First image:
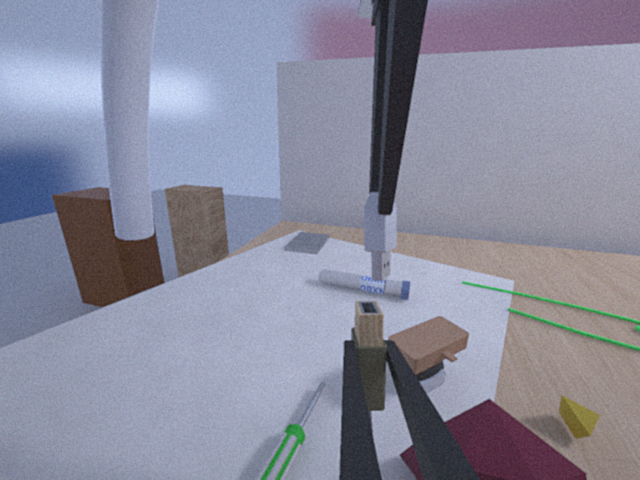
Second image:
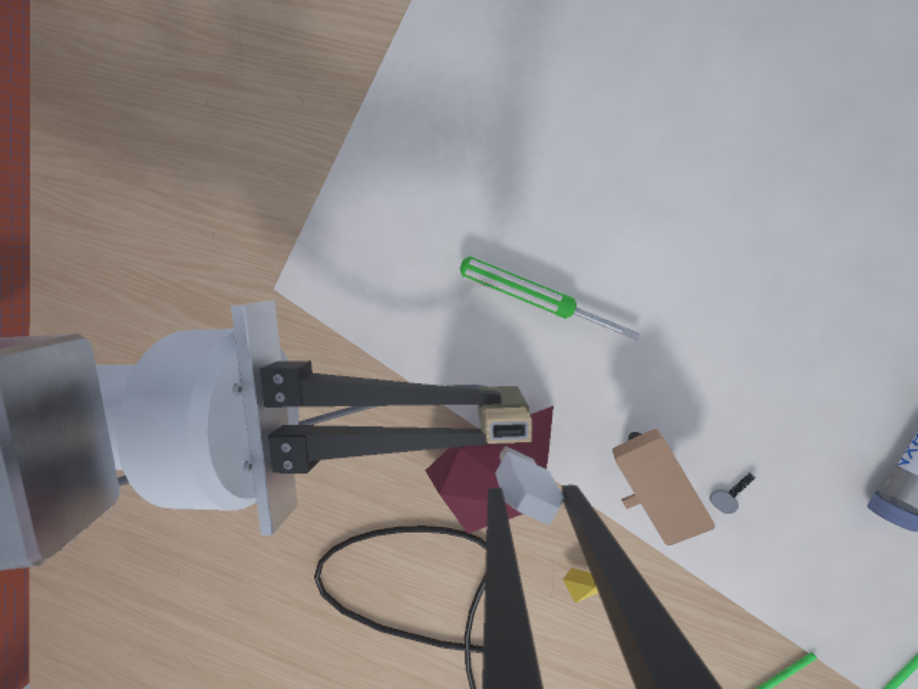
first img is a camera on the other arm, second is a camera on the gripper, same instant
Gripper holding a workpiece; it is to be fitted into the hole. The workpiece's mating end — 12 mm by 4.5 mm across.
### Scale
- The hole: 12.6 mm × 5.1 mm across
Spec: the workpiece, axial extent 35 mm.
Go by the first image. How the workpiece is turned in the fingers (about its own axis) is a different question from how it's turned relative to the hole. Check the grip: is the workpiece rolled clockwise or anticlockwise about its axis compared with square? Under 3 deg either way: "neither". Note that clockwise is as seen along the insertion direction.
Clockwise

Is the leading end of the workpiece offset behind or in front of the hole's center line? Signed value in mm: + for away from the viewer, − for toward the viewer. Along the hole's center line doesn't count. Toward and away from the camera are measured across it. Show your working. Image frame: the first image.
The first image: tip at (381, 277), hole at (368, 307)
The second image: tip at (516, 457), hole at (509, 430)
Let g be the gap along the axis, d the offset away from the first image's camera, and s the offset to the right in the first image
s ≈ 5.0 mm
In the first image it looks 12.6 mm out along the axis: 0.94 g + 0.34 d - 0.01 s = 12.6
In the second image it looks -0.6 mm across the axis (right is positive): 0.89 d - 0.46 s = -0.6
Solving: g = 12.8 mm, d = 1.9 mm
Answer: +1.9

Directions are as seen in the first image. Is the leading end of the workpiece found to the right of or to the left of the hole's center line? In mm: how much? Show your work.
Tip at (381, 277), hole at (368, 307)
Gap along the axis ≈ 12.7 mm
Pushed straight in, it lands at (380, 306)
Its miss has a component of 11.9 px to the right
Scale that way ≈ 2.4 px/mm
Offset = 11.9 / 2.4 = 5.0 mm
Answer: Right, 5.0 mm

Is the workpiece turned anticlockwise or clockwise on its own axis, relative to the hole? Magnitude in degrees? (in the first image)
Clockwise, 29 deg

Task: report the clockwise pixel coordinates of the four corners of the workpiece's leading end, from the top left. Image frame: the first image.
(371, 280), (380, 274), (390, 275), (382, 281)

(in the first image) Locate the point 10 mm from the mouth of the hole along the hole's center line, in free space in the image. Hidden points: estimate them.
(369, 284)

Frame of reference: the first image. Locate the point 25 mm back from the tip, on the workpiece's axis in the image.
(380, 218)

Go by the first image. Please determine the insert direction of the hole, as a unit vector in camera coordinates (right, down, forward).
[0.00, 0.99, 0.13]

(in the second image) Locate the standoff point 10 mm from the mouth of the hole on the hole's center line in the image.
(512, 441)

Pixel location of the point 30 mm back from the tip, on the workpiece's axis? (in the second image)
(533, 499)

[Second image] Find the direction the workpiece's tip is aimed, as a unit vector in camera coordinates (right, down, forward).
[-0.04, -0.15, 0.99]

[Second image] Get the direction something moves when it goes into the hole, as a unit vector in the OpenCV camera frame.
[-0.01, -0.18, 0.98]

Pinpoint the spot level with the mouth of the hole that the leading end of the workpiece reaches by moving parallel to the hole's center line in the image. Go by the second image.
(511, 443)

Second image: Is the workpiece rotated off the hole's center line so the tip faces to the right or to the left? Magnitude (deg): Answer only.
Left, 2 deg
